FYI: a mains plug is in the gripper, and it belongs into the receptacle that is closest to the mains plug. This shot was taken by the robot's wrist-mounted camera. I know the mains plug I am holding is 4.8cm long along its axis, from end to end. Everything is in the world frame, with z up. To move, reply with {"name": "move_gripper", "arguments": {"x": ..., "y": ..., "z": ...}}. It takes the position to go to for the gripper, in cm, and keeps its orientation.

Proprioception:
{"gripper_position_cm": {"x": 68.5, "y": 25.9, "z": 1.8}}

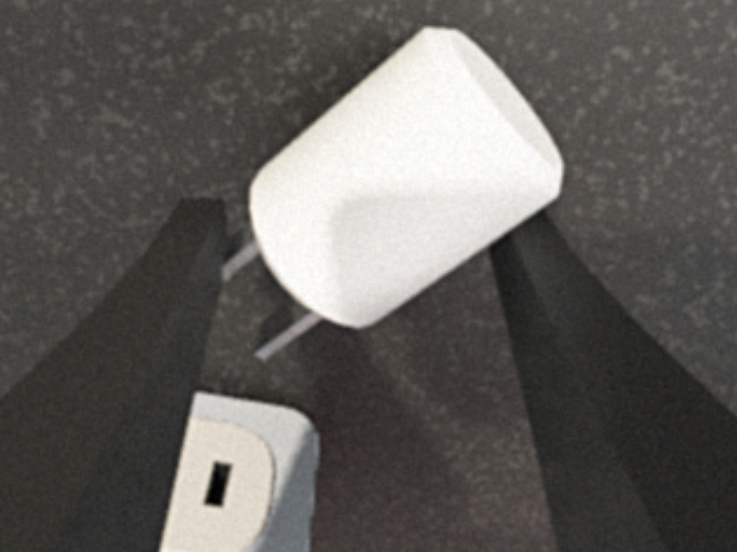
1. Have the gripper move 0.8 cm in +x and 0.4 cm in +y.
{"name": "move_gripper", "arguments": {"x": 69.3, "y": 26.3, "z": 1.8}}
